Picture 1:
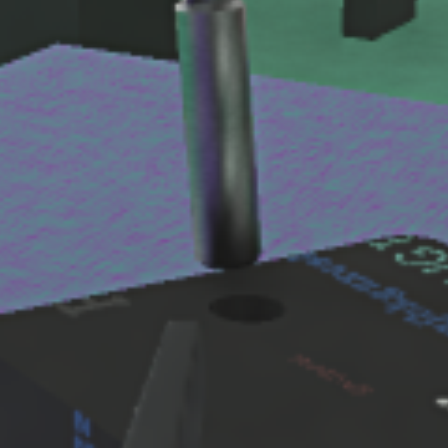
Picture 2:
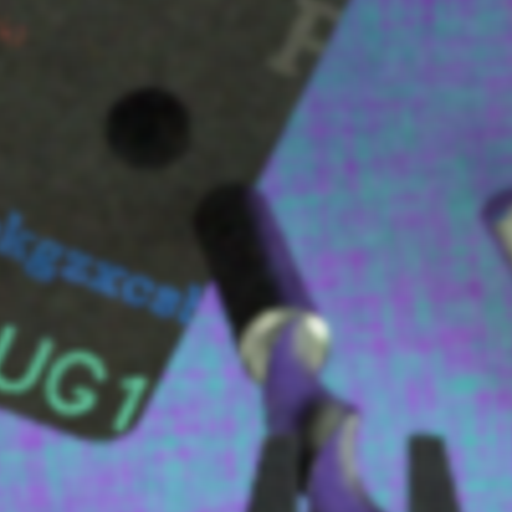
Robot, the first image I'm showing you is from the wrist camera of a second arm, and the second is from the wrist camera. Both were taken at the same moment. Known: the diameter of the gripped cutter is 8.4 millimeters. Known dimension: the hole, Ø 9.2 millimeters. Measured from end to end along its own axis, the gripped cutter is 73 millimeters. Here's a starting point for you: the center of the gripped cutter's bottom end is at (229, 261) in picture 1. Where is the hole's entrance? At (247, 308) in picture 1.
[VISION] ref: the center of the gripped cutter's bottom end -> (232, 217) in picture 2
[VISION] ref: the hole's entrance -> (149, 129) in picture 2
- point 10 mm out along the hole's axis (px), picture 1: (250, 228)
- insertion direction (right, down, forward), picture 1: [-0.05, 0.94, 0.34]
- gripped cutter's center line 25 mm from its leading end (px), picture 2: (272, 319)
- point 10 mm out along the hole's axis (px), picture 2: (150, 166)
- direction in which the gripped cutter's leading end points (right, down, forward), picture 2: [-0.20, -0.44, 0.87]
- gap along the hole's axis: 1.5 mm
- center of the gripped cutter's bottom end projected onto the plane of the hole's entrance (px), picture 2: (231, 211)
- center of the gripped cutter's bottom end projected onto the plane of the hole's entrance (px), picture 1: (228, 272)
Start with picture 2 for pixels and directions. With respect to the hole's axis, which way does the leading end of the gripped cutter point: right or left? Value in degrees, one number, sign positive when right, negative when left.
-6
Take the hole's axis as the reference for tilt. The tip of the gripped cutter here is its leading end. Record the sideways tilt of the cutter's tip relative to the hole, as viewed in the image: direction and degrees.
Left, 6°
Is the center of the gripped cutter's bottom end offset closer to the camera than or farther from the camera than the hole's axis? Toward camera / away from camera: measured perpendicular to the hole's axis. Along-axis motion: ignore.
farther
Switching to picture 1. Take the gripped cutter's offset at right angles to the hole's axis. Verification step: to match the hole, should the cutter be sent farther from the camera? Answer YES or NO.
NO
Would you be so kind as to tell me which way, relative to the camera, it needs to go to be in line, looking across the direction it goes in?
Toward the camera
